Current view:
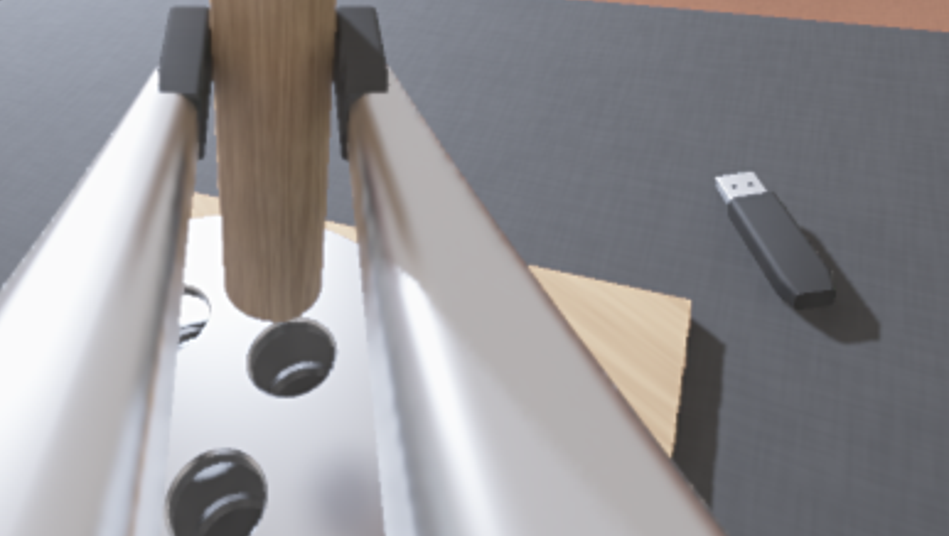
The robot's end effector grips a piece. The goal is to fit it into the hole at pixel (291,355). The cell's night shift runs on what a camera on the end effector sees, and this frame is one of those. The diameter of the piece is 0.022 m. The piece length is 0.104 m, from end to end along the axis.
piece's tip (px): (272, 280)
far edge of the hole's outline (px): (280, 322)
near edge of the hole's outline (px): (302, 392)
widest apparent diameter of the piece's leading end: 100 px
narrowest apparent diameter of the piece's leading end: 80 px
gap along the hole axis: 43 mm
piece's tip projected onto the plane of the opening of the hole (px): (311, 398)
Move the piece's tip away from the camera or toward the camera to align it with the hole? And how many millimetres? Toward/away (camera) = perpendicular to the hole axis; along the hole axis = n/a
away, 14 mm
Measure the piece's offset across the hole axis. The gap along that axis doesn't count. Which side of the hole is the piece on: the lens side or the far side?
the lens side
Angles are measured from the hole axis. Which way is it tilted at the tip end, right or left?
left
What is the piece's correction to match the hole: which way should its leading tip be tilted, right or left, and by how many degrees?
Right, 12 degrees
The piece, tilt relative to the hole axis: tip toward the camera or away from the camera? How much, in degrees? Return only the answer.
away, 4 degrees
